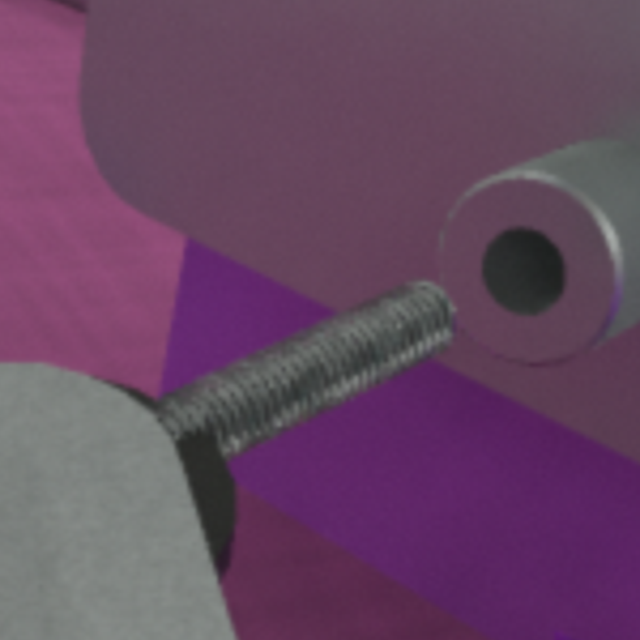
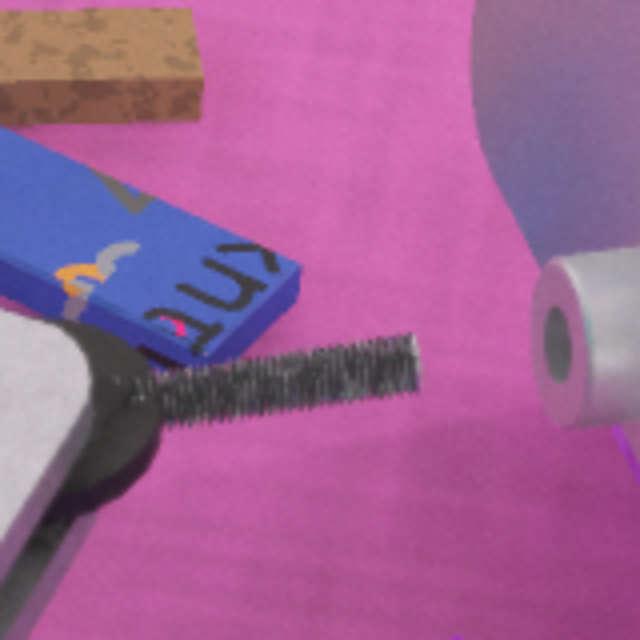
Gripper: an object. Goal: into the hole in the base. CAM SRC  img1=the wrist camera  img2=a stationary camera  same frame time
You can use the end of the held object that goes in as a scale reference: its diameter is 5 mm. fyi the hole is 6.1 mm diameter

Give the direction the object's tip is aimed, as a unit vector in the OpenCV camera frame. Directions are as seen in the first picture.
[0.80, -0.37, 0.46]
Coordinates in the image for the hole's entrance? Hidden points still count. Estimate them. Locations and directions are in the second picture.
(557, 345)
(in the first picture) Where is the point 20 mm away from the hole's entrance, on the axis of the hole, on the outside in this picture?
(345, 357)
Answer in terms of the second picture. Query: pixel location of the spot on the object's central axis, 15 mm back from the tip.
(228, 391)
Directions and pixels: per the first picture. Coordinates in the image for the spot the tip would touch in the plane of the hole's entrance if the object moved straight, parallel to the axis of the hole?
(528, 268)
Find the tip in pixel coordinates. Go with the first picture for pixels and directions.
(426, 316)
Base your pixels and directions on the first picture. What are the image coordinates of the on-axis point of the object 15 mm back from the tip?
(251, 401)
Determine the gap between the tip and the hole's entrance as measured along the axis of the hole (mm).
12 mm
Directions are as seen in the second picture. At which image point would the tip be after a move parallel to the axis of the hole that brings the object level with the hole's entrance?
(559, 343)
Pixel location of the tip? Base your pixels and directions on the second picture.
(415, 362)
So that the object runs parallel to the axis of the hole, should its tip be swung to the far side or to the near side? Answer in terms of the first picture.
far side
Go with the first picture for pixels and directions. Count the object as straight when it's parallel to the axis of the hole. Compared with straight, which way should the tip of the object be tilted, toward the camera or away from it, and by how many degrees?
Away from the camera, 8°
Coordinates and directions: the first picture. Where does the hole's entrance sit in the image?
(523, 271)
